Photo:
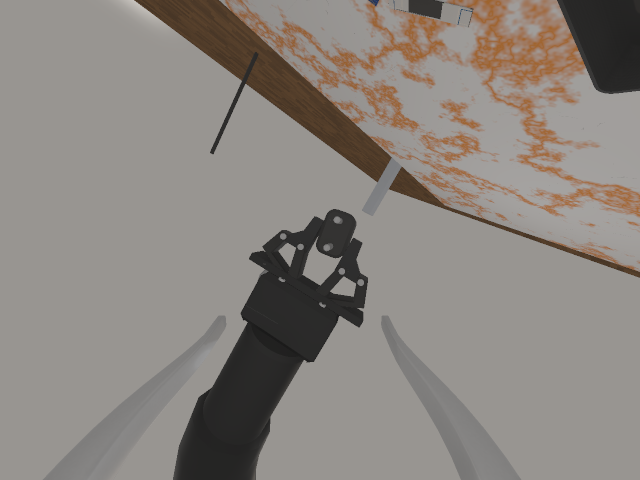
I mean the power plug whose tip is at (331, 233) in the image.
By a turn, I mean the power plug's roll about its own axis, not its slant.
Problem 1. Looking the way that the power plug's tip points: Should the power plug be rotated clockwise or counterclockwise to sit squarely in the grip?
counterclockwise

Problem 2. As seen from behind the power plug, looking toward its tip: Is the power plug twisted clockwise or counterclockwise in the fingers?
clockwise
